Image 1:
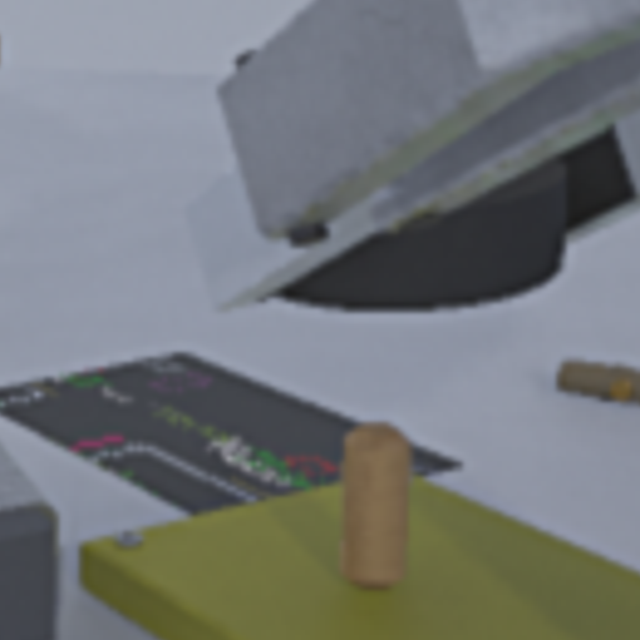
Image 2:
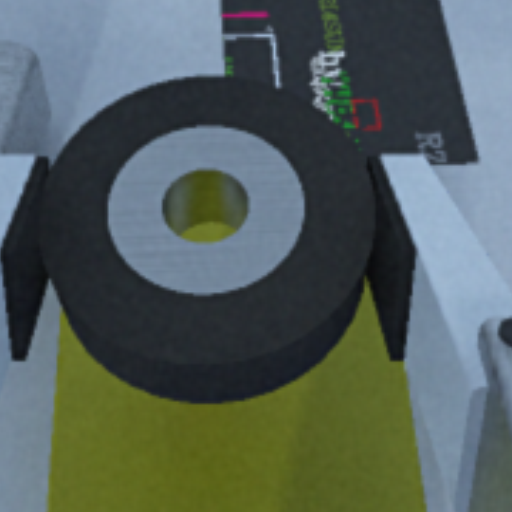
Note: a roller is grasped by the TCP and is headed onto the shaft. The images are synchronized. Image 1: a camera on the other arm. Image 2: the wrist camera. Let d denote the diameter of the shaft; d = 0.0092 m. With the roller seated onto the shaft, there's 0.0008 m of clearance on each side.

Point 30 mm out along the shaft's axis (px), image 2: x=206, y=213
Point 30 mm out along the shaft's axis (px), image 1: x=385, y=218
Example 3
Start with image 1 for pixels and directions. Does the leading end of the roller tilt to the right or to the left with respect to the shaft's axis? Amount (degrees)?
Right, 2.4°
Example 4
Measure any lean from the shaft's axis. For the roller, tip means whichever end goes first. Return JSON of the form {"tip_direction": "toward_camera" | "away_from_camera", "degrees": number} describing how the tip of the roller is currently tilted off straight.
{"tip_direction": "away_from_camera", "degrees": 1.7}
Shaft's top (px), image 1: x=378, y=427
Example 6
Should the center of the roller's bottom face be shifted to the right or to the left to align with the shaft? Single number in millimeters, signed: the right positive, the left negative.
-2.2
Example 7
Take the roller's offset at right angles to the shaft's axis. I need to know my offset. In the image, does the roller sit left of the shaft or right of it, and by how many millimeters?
Right of it, 2.2 mm
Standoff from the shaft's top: 23.3 mm
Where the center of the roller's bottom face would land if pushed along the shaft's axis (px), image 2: x=210, y=328
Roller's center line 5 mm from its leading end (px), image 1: x=400, y=233
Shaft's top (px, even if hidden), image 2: x=206, y=312
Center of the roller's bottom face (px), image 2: x=210, y=256
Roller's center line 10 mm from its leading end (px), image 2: x=206, y=218
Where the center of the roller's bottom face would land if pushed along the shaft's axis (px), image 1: x=394, y=432
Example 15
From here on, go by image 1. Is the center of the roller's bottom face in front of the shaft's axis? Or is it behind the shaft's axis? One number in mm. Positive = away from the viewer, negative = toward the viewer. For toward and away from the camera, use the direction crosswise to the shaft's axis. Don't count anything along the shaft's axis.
-1.8
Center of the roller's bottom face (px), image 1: x=400, y=269
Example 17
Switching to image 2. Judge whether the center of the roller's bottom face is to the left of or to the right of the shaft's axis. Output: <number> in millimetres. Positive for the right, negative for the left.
0.6
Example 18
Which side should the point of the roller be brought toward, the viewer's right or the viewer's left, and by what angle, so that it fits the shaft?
The viewer's left, 3.0°
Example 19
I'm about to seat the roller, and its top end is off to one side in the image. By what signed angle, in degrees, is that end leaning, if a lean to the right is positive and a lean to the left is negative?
-3.0°
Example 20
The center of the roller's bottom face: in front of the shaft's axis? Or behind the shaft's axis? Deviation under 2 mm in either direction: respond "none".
In front
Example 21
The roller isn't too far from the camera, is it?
No, it isn't.
